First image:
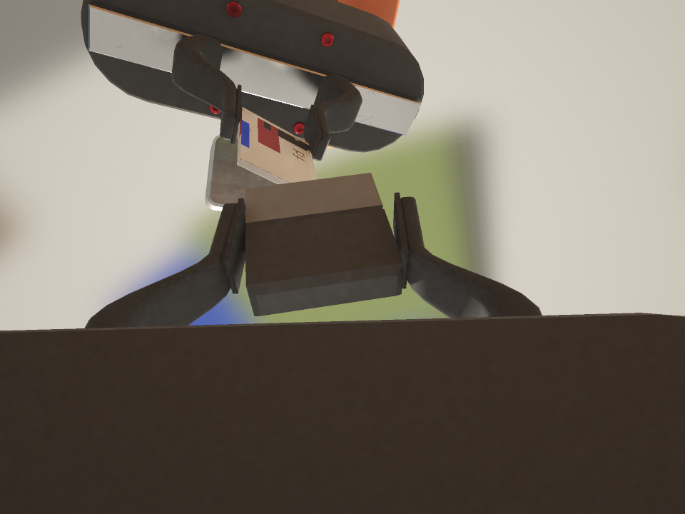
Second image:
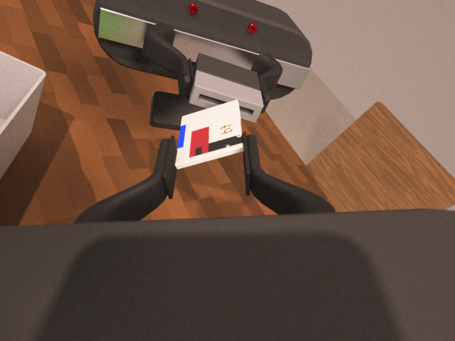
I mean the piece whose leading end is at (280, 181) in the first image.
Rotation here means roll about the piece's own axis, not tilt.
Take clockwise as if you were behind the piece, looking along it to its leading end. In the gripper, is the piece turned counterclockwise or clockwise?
Counterclockwise

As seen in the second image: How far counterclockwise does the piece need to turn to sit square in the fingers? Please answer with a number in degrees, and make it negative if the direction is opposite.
-15

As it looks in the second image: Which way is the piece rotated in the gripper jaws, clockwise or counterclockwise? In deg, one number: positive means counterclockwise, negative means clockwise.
15
